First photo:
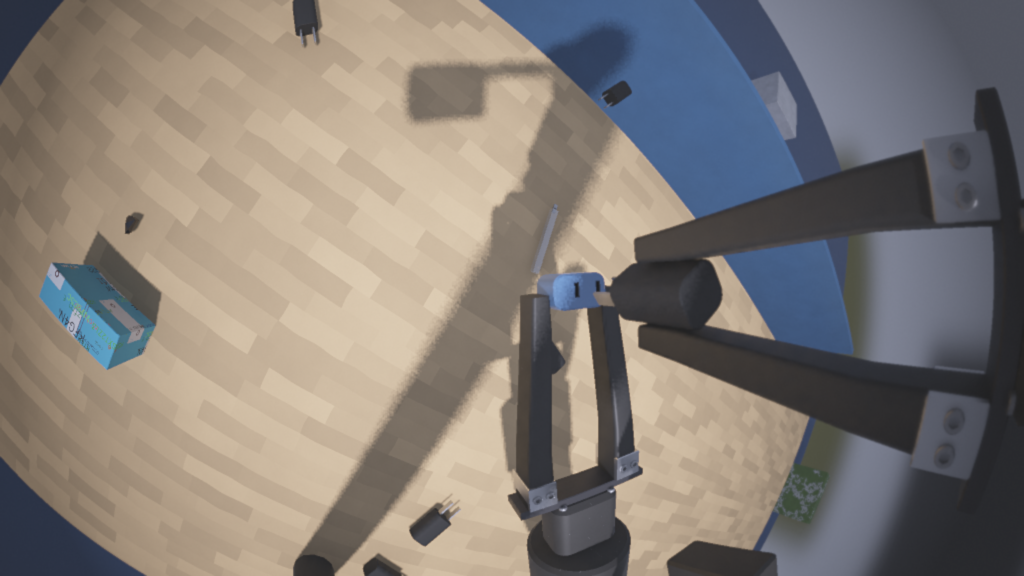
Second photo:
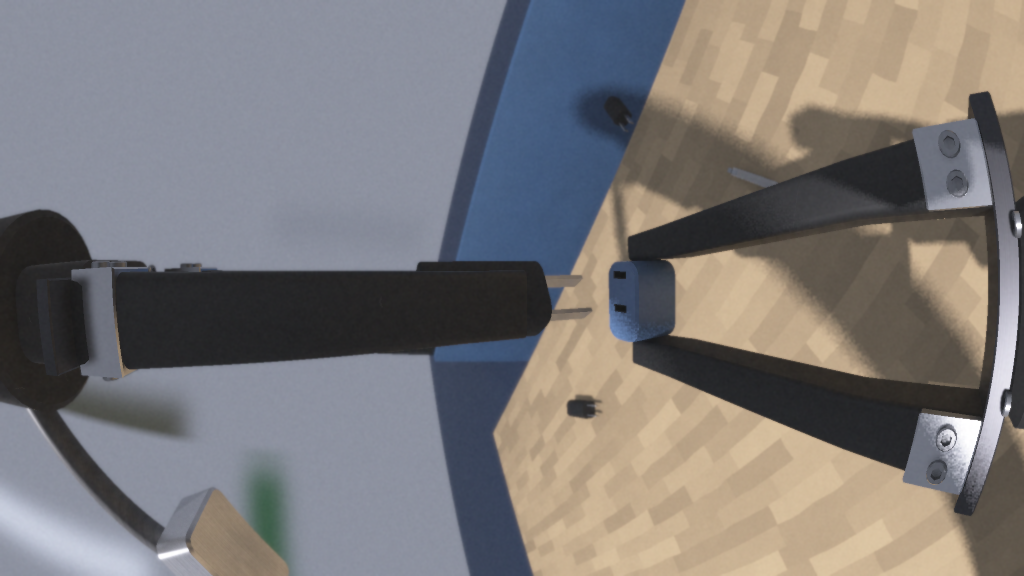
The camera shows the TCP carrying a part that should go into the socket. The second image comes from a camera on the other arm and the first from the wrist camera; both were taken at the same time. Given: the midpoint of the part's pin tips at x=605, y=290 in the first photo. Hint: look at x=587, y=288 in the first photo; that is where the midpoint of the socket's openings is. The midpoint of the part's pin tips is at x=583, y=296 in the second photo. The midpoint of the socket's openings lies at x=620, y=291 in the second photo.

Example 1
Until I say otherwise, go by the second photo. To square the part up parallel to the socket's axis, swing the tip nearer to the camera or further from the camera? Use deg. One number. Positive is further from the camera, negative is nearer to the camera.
0
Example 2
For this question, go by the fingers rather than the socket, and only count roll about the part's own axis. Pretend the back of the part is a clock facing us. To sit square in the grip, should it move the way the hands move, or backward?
It should move the way the hands move, 30°.
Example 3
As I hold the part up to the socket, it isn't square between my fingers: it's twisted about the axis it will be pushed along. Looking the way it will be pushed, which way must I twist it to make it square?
Clockwise
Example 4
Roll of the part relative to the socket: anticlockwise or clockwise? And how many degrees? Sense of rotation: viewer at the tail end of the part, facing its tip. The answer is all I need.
30° anticlockwise
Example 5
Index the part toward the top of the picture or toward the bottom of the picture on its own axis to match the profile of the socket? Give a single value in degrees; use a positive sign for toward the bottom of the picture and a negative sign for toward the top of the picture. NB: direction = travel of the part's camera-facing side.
+30
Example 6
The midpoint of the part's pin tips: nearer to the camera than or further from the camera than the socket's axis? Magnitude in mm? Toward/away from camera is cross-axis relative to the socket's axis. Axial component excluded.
0.1 mm nearer
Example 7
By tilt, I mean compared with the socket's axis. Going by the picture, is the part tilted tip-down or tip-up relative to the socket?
tip-down
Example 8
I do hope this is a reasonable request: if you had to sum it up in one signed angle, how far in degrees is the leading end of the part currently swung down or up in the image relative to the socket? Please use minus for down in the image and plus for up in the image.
-2°
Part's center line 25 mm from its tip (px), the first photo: x=641, y=291
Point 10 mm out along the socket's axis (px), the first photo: x=598, y=289
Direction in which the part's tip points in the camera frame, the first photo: [-0.39, -0.02, 0.92]
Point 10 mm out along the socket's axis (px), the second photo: x=598, y=293
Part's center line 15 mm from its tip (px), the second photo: x=546, y=298
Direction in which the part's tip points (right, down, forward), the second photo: [0.93, -0.03, 0.36]
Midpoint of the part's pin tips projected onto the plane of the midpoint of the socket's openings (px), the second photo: x=620, y=293
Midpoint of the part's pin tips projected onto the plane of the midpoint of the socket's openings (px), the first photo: x=586, y=289
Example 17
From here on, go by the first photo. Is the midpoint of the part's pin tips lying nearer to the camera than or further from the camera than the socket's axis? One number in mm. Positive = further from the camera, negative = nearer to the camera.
-0.5
